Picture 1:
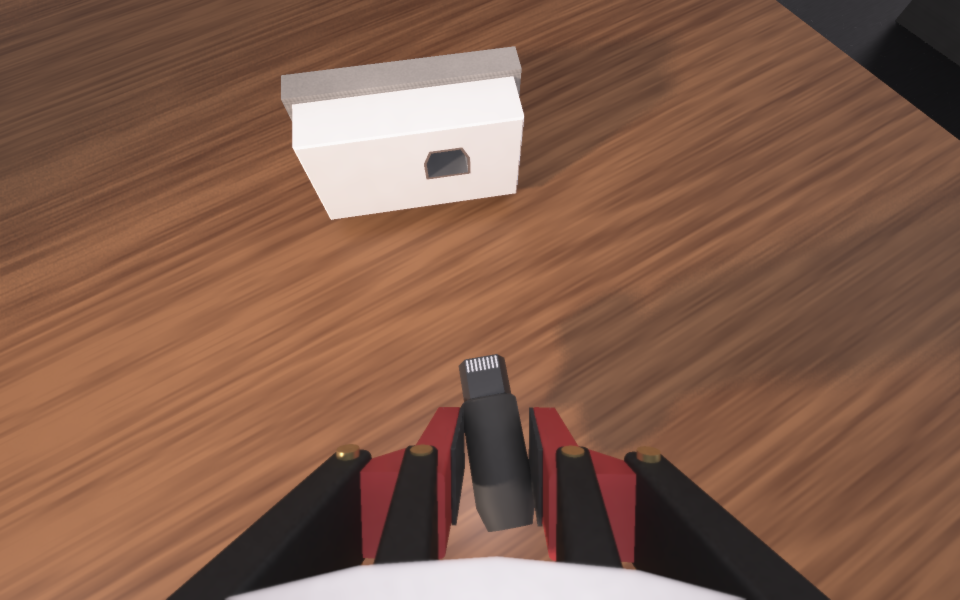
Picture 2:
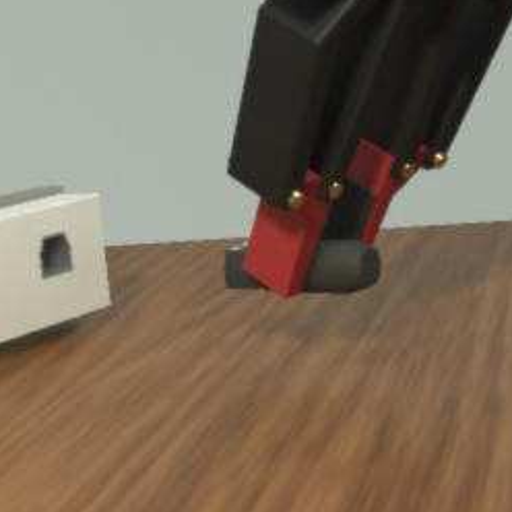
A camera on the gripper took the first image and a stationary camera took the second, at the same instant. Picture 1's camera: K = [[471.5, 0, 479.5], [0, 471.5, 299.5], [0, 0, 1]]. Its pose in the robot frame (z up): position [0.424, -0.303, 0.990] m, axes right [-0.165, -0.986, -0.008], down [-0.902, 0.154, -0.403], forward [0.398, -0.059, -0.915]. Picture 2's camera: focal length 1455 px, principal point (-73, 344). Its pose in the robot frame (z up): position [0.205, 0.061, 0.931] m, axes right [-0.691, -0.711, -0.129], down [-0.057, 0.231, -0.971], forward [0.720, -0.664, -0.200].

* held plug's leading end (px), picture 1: (481, 362)
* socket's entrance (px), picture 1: (447, 163)
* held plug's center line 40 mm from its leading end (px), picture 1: (506, 506)
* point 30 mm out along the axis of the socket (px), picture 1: (459, 234)
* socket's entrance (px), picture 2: (55, 254)
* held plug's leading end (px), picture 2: (236, 264)
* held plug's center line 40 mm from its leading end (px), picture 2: (354, 267)
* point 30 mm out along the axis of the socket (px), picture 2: (124, 255)
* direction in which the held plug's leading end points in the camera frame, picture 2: [-0.69, -0.06, 0.72]
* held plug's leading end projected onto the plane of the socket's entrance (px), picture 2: (56, 261)
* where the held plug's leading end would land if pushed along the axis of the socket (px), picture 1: (447, 167)
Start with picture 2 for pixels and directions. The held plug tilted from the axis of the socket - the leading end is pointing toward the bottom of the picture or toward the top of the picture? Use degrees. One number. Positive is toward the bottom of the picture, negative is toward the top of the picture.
0.0
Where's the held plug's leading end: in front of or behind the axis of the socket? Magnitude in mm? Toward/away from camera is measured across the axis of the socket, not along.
behind, 0.5 mm
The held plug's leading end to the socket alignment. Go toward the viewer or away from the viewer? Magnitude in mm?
toward, 0.5 mm
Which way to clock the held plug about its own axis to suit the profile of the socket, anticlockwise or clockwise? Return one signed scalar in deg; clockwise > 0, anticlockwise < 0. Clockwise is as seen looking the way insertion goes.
1.8
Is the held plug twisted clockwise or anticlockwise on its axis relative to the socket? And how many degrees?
anticlockwise, 1.8°
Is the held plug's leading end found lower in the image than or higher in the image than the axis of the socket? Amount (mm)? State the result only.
lower, 2.2 mm
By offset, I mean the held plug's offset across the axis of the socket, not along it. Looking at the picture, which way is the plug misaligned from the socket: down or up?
Down
